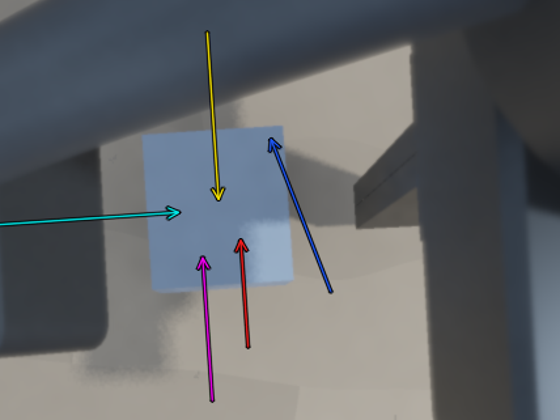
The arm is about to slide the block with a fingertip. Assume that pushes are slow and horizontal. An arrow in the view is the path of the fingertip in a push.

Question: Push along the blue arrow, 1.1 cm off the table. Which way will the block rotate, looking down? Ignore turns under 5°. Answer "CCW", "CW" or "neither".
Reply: CCW
